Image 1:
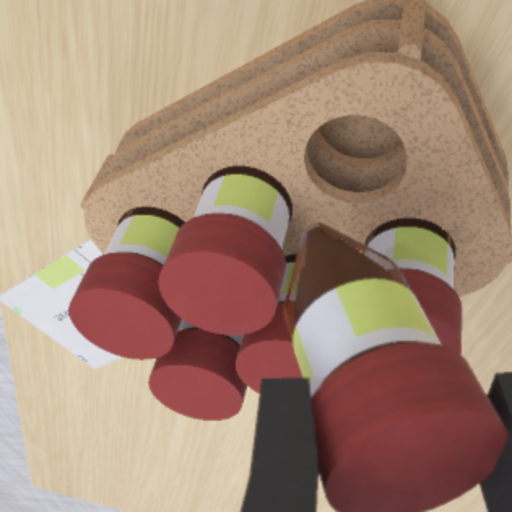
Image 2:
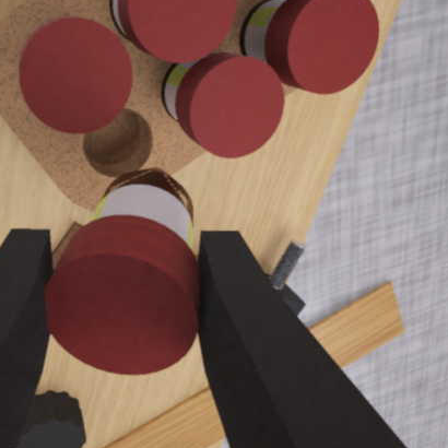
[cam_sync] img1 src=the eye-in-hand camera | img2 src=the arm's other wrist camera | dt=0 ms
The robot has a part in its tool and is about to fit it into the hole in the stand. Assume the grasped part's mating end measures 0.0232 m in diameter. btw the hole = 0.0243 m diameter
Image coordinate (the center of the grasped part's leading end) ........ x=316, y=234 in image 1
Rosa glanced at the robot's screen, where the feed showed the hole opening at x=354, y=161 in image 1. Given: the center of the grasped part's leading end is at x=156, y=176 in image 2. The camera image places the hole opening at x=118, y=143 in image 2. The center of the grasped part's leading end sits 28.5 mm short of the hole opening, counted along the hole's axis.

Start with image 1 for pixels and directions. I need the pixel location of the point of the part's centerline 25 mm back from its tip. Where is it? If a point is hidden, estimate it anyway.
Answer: x=350, y=316
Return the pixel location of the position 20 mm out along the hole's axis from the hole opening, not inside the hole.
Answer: x=344, y=217
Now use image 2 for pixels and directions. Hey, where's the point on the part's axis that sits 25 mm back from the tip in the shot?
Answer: x=144, y=221
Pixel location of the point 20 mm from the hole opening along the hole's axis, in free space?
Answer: x=132, y=161
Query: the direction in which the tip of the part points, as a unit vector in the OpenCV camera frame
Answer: [0.16, -0.47, 0.87]
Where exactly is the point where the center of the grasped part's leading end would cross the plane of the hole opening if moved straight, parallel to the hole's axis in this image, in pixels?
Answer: x=133, y=148
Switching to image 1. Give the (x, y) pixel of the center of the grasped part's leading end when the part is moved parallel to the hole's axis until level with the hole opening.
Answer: x=334, y=151
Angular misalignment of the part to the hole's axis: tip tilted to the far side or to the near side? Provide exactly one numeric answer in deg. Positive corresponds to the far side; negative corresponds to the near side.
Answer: 8
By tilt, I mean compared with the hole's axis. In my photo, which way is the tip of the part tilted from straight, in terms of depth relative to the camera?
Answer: Away from the camera
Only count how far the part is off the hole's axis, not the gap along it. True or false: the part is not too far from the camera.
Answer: True
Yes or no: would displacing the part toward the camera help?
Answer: No
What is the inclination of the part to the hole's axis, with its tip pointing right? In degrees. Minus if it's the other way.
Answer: -22
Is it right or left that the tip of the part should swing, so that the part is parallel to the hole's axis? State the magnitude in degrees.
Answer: 22° right
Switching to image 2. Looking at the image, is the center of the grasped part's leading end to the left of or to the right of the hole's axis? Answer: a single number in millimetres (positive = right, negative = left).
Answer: 5.1
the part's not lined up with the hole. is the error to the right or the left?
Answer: to the right
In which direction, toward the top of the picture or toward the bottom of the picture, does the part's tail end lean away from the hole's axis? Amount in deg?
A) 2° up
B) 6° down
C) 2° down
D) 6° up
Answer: B
